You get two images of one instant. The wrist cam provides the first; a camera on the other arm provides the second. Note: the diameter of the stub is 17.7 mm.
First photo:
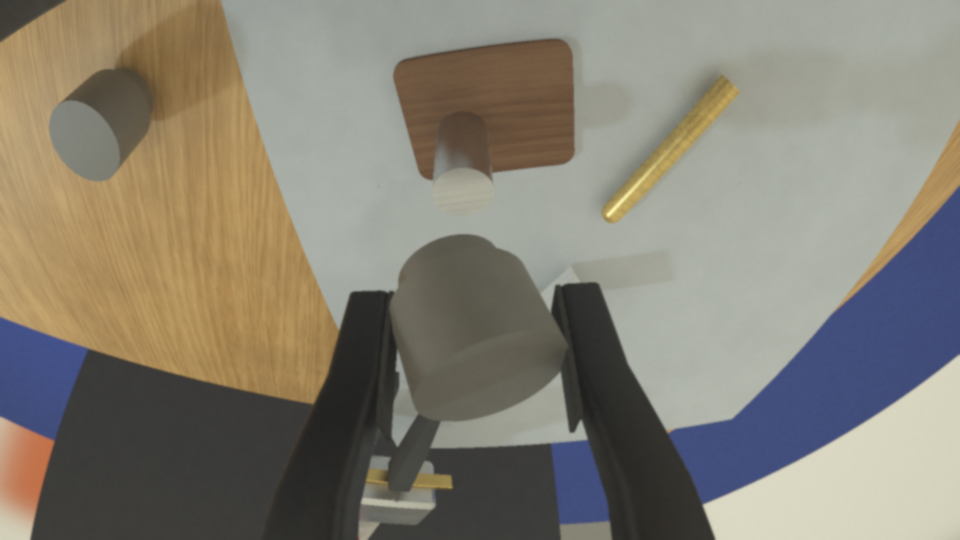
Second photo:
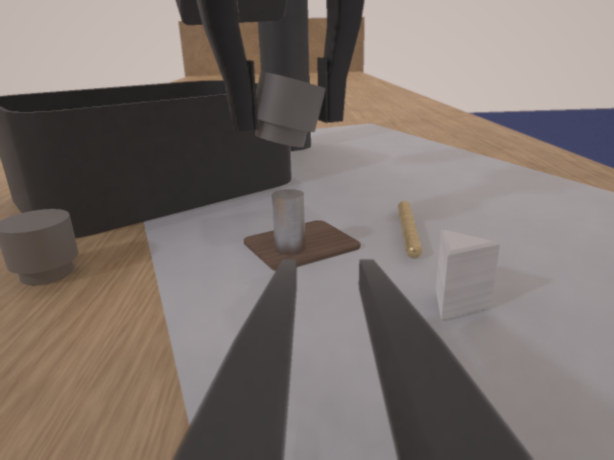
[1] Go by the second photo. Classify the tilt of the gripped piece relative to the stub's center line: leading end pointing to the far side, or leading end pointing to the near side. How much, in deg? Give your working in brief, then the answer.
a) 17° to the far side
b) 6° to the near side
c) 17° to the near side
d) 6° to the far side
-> If it were straight, the gripped piece would be seen about 79° from end-on
It's seen about 85° from end-on
Its rear end leans 85 - 79 = 6° to the far side, so its leading end points to the near side
Answer: b

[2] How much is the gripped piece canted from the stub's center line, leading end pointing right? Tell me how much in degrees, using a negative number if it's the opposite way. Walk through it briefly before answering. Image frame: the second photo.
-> Leading end at x=279, y=140
30 mm back along its center line: x=292, y=82
If it were straight, that would be at x=276, y=80
The difference has a component of 16.5 px right
At about 2.01 px/mm, that's 16.5 / 2.01 = 8.2 mm
Its rear end leans asin(8.2 / 30) = 16° that way, so its leading end points left
Answer: -16

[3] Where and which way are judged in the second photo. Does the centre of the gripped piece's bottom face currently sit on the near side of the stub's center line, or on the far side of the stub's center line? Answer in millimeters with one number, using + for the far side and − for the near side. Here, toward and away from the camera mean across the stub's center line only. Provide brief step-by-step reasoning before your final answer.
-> The second photo: leading end at x=279, y=140, stub at x=287, y=193
The first photo: leading end at x=449, y=273, stub at x=463, y=192
Let g be the gap along the axis, d the offset away from the second photo's camera, and s the offset to the right in the second photo
s ≈ -3.1 mm
In the second photo it looks 27.6 mm out along the axis: 0.95 g + 0.31 d = 27.6
In the first photo it looks 19.4 mm out along the axis: 0.63 g - 0.74 d + 0.24 s = 19.4
Solving: g = 29.7 mm, d = -1.9 mm
Answer: -1.9
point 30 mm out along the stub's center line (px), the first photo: x=464, y=271
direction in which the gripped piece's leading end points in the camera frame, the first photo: [-0.33, -0.70, 0.63]
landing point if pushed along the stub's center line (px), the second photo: x=282, y=195
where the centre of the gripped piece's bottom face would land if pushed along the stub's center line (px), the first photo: x=450, y=195

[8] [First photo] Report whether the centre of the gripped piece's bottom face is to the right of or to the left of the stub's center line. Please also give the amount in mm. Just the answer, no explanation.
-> left, 3.6 mm

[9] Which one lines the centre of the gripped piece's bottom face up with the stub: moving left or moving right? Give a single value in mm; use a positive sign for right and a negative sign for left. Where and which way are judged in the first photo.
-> 3.6
